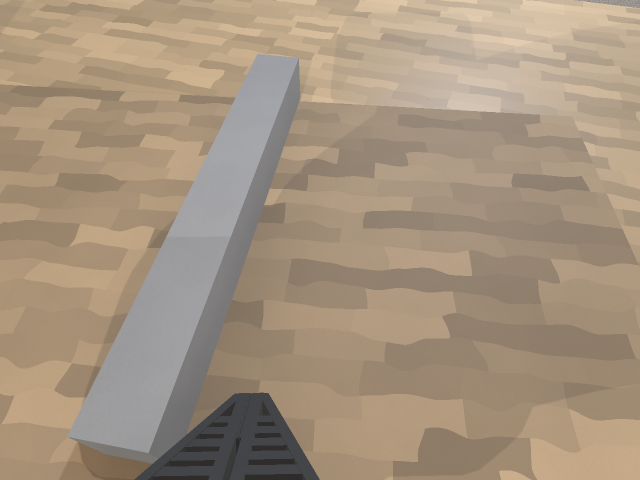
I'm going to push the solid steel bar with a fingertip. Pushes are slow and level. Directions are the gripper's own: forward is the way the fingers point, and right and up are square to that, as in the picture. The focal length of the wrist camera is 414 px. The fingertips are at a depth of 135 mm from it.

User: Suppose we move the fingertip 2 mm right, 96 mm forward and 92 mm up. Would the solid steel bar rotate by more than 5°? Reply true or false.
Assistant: false
